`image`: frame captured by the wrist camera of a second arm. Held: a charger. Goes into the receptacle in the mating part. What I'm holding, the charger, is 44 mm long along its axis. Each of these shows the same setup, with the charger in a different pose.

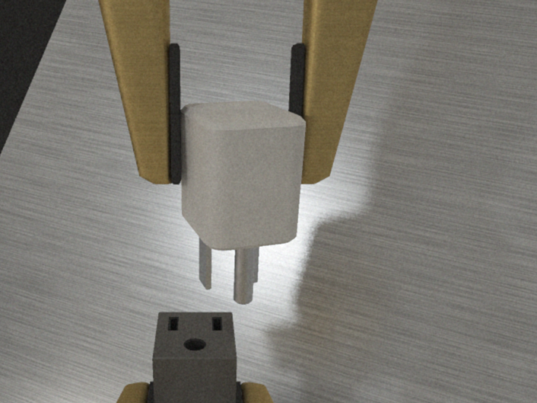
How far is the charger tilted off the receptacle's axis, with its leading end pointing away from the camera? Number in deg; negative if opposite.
0
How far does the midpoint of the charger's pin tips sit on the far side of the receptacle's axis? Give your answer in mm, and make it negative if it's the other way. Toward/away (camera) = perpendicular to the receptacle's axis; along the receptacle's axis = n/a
-8.2
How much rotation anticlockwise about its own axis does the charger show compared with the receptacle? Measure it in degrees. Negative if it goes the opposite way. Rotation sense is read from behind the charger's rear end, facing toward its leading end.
17
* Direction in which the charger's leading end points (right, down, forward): [0.00, 0.90, 0.44]

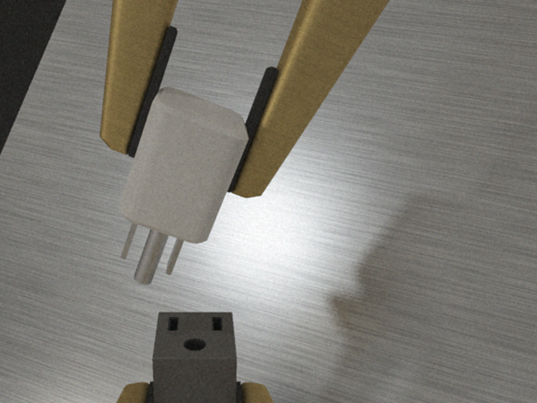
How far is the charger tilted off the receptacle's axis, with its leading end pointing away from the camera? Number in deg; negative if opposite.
2
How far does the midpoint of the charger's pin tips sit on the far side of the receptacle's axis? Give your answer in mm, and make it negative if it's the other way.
-1.0
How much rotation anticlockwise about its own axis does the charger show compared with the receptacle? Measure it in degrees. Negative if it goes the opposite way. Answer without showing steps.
-1
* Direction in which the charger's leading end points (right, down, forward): [-0.35, 0.84, 0.42]

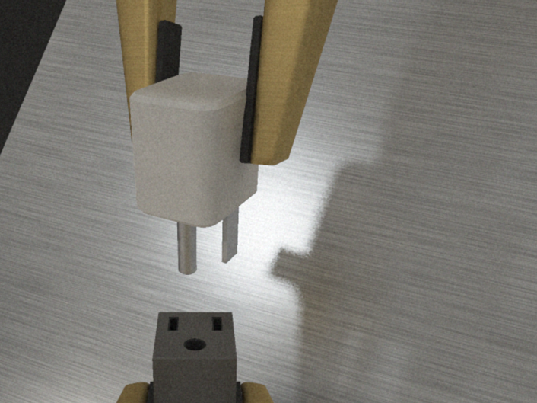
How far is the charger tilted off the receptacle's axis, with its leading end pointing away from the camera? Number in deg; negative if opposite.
5
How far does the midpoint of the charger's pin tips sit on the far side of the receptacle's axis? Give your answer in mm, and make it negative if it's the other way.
-1.4
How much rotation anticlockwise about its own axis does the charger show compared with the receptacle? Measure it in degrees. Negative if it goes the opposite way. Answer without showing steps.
-30
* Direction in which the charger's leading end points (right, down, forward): [0.00, 0.86, 0.52]

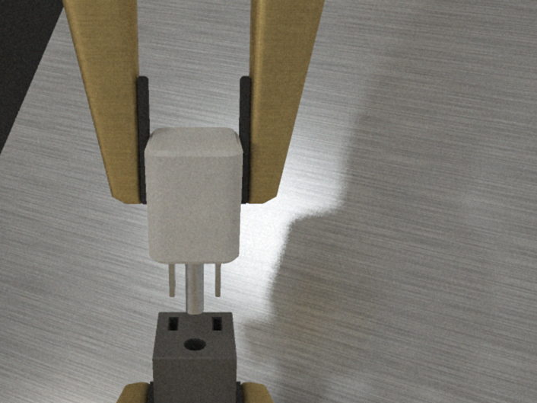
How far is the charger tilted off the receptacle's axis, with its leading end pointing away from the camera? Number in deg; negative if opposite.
0
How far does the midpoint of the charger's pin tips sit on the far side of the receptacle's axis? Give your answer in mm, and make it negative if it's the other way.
0.0
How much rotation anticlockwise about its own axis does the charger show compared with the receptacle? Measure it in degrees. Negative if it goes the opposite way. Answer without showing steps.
0
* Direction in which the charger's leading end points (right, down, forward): [0.00, 0.90, 0.44]

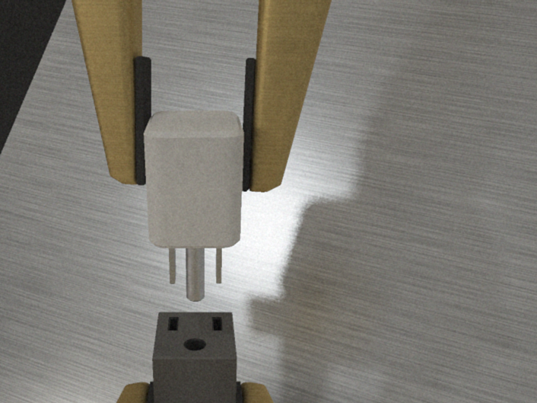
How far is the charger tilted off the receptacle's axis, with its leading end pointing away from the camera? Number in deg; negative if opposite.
0
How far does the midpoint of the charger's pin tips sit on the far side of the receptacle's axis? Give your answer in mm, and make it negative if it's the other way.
-0.2
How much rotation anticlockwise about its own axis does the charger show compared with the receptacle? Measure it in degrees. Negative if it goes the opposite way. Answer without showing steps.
0
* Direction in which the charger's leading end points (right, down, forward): [0.00, 0.90, 0.44]

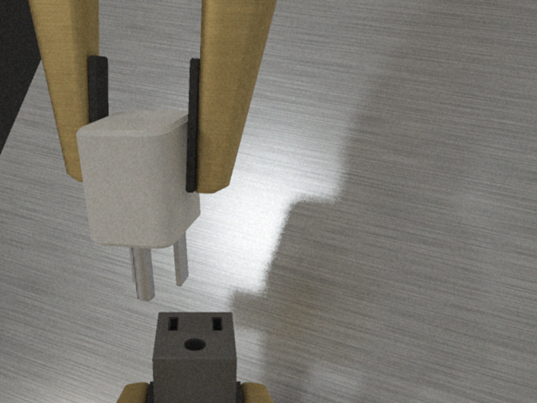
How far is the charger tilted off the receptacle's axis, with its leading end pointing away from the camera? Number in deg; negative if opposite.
-1
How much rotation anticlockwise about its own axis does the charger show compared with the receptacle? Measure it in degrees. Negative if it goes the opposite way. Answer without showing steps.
-17
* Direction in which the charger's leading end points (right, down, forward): [0.05, 0.91, 0.42]

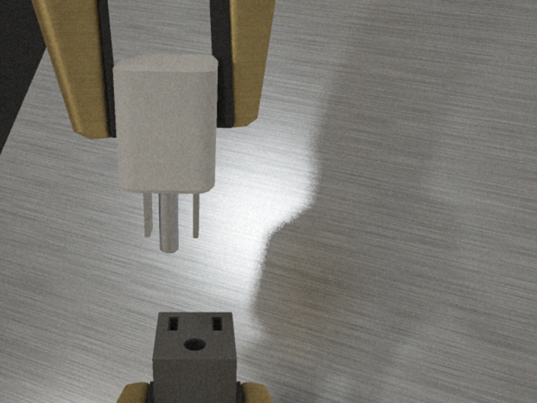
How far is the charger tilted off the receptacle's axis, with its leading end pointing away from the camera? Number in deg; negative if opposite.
0
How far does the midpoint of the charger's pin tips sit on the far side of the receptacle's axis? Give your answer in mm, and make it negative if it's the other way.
0.2
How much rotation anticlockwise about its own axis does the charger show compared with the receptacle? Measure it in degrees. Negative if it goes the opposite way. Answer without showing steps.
-2
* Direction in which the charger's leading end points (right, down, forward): [-0.01, 0.90, 0.44]

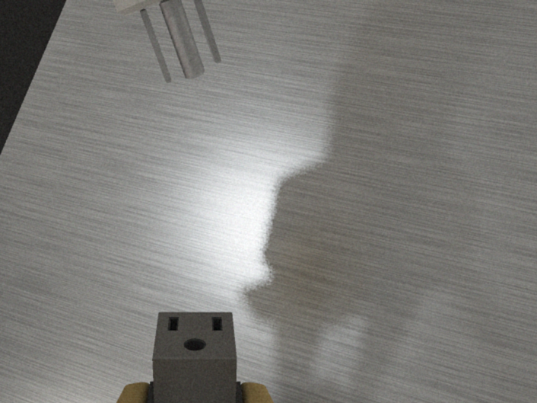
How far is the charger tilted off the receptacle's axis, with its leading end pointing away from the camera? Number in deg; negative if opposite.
0
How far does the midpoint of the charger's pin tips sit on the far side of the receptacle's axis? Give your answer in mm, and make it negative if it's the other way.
4.4
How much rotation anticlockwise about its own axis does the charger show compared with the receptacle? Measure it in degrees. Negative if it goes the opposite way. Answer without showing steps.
4
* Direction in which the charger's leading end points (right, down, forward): [0.34, 0.84, 0.41]
